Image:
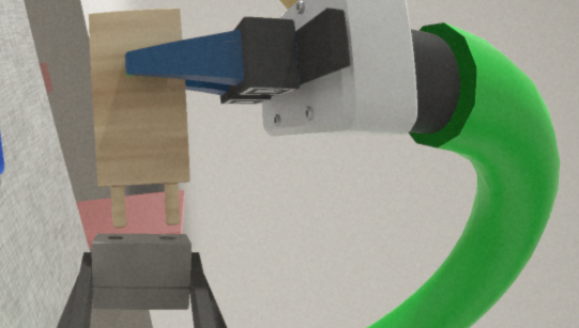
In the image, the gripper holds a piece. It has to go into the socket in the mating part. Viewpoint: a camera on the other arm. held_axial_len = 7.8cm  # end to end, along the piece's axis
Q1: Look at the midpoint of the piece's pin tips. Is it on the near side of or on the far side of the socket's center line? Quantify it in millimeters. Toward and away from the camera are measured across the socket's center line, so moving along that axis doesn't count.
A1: near side, 2.6 mm

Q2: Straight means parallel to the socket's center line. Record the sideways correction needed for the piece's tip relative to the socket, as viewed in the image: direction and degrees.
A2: Left, 3°

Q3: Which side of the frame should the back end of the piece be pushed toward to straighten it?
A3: Right

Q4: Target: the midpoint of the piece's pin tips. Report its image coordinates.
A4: (146, 225)

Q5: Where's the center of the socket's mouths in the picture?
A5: (141, 237)

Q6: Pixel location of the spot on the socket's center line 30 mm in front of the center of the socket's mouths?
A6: (142, 156)

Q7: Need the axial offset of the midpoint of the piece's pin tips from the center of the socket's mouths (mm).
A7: 5.0 mm

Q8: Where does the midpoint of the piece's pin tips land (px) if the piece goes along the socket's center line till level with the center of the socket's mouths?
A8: (146, 239)

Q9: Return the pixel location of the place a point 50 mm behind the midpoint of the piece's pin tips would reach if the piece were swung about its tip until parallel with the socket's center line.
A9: (147, 87)

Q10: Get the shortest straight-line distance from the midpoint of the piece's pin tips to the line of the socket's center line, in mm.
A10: 3.1 mm
